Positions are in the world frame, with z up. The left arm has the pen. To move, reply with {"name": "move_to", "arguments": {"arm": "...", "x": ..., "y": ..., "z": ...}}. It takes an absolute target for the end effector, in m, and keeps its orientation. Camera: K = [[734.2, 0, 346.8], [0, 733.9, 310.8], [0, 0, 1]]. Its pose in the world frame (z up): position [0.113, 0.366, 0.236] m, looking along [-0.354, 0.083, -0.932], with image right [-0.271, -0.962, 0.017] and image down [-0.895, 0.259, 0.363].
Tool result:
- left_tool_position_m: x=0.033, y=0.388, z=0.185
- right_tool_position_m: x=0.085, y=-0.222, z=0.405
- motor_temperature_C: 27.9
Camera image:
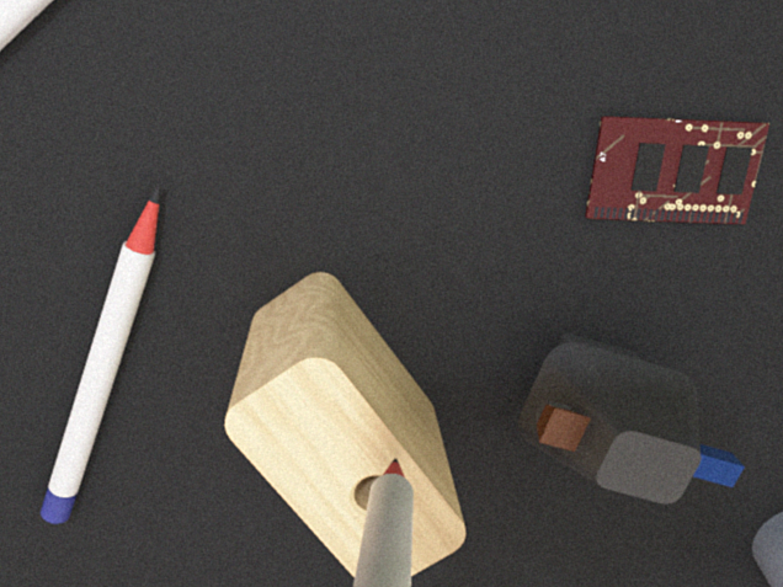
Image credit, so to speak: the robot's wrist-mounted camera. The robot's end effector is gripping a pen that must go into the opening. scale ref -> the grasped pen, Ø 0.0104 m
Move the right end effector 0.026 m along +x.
{"name": "move_to", "arguments": {"arm": "right", "x": 0.111, "y": -0.222, "z": 0.405}}

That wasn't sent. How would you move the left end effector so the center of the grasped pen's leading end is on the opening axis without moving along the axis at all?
{"name": "move_to", "arguments": {"arm": "left", "x": 0.023, "y": 0.396, "z": 0.185}}
